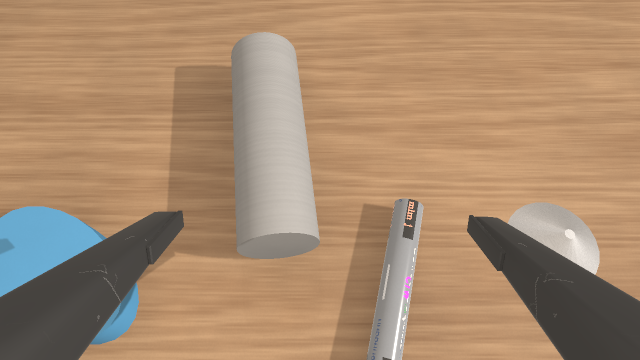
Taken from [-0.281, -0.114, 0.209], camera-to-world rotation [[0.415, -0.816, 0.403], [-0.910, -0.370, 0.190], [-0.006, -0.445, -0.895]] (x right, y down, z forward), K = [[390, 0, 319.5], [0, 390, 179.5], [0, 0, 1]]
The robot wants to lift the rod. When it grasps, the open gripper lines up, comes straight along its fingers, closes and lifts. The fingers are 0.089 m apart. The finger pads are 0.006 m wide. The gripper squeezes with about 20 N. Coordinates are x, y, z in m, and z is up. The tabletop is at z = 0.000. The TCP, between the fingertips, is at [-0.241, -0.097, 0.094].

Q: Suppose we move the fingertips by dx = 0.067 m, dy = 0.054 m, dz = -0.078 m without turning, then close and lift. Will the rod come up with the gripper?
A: Yes
